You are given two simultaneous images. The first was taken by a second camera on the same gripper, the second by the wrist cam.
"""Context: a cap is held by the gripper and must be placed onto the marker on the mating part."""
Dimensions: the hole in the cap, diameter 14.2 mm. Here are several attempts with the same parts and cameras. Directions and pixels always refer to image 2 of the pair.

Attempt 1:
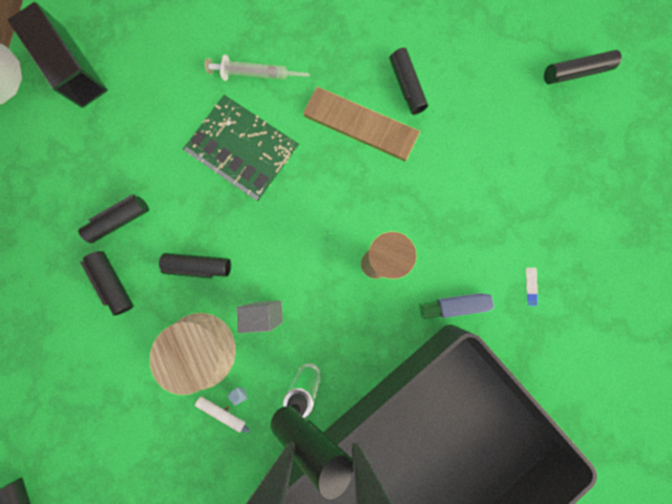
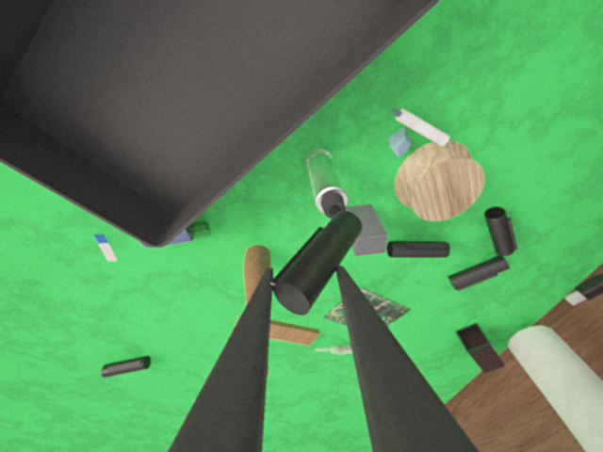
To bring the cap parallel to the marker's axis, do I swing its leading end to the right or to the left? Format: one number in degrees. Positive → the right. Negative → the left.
-32
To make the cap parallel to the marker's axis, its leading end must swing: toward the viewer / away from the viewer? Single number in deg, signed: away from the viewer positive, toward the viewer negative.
-14
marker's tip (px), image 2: [336, 215]
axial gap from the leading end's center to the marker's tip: 8.1 mm

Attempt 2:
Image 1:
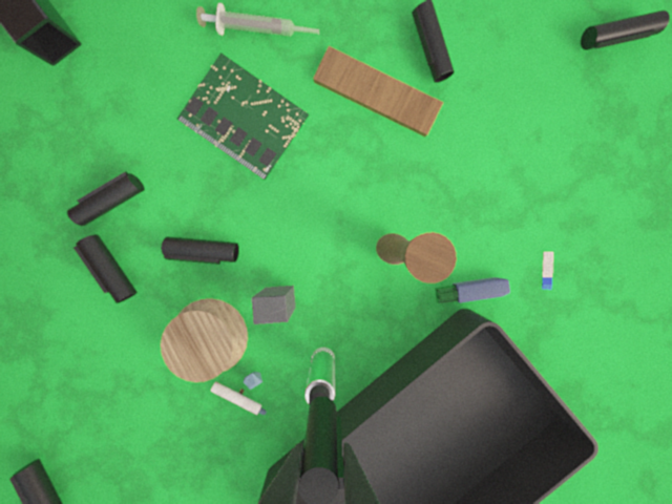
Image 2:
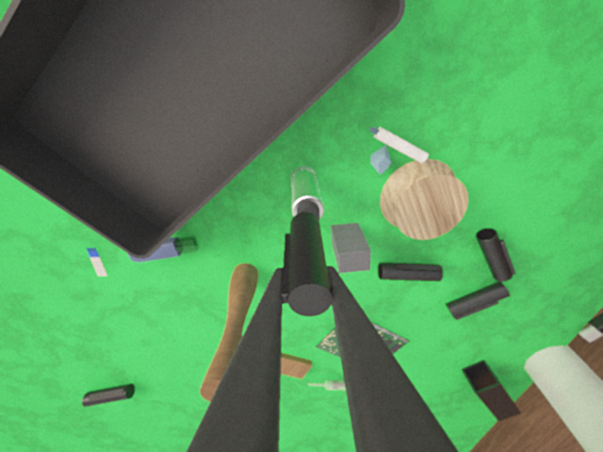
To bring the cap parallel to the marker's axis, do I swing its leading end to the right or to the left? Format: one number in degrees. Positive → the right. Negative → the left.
-1
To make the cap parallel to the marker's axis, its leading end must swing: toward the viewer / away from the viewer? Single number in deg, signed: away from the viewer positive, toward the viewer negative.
0
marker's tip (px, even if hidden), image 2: [309, 222]
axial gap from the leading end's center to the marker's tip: 2.3 mm

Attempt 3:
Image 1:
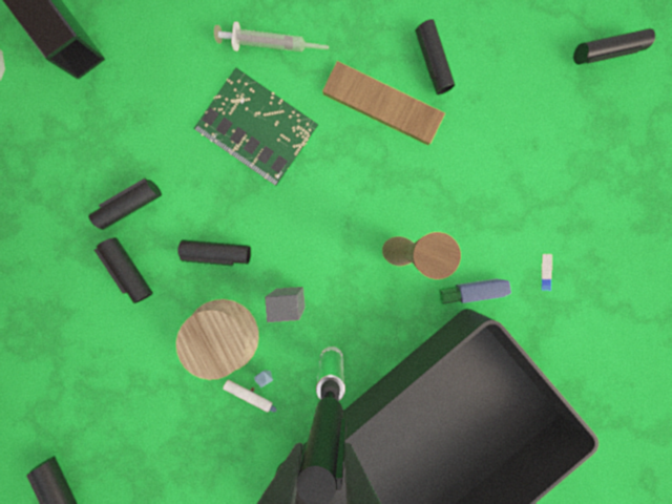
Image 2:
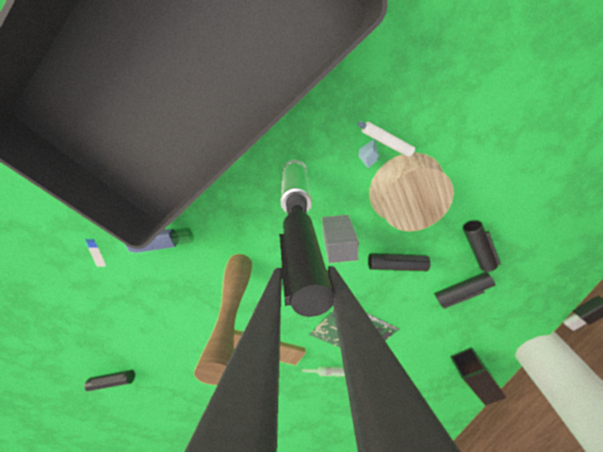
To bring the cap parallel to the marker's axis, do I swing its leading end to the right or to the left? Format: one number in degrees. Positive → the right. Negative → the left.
4
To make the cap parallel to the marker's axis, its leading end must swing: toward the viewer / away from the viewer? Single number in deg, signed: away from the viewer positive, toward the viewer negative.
0
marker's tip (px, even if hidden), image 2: [297, 214]
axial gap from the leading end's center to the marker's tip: 11.1 mm

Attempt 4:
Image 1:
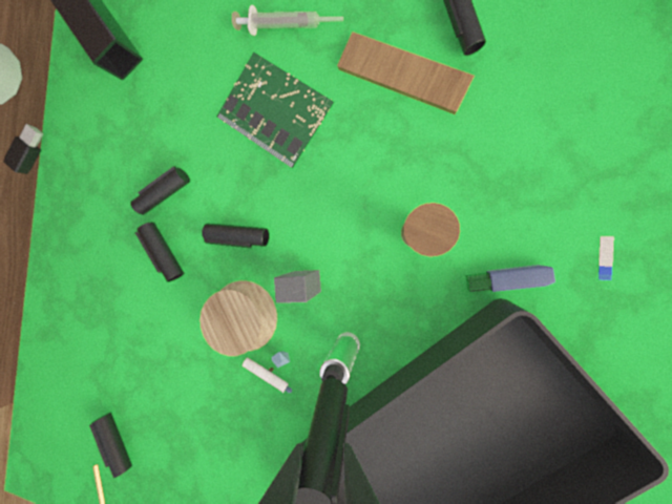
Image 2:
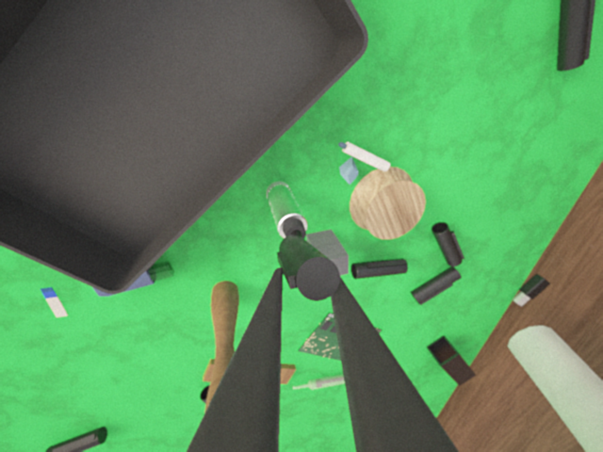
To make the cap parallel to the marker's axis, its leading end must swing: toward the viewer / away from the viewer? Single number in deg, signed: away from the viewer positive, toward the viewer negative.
-22
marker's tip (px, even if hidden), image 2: [298, 239]
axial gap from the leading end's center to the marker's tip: 6.4 mm

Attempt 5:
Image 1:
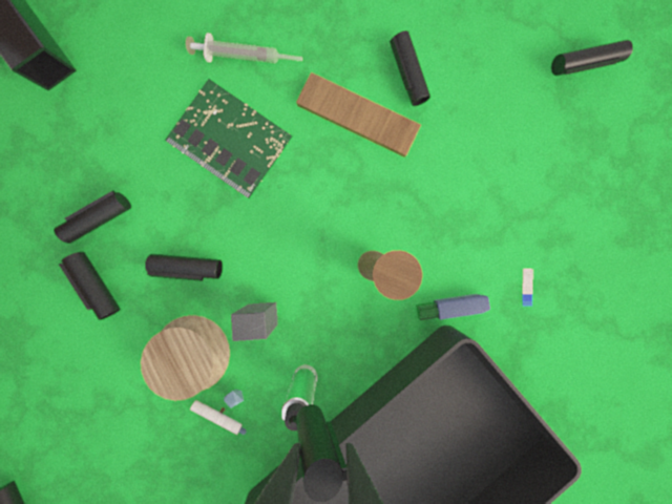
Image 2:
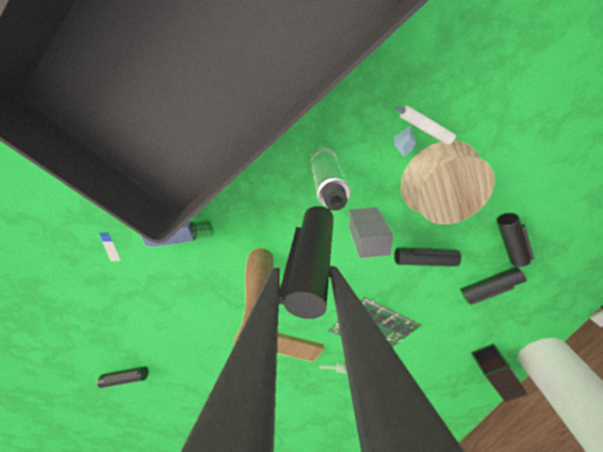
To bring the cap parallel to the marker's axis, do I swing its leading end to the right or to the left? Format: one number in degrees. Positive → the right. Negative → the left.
-11
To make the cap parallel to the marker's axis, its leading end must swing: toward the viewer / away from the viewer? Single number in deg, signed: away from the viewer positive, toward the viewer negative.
2
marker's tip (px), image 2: [337, 206]
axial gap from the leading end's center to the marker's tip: 2.3 mm
